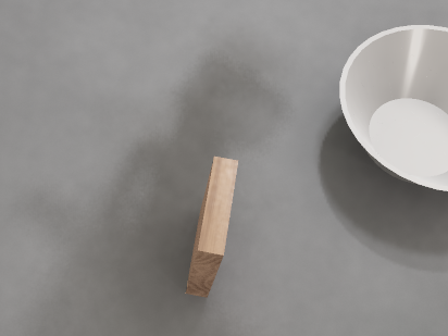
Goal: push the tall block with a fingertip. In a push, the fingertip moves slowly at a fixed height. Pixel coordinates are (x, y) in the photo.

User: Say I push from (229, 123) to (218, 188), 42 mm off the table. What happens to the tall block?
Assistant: It slides along with almost no turn.
